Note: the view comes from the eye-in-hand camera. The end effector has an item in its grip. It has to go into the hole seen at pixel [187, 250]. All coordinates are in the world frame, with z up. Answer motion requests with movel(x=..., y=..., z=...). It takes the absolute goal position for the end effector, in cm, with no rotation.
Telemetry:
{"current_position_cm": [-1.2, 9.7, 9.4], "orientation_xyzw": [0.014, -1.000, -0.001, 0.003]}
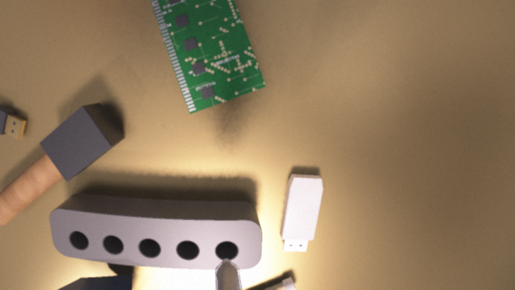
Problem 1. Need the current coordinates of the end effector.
[-1.2, 9.7, 9.4]
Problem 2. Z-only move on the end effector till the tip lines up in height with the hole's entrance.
movel(x=-1.2, y=9.7, z=6.1)
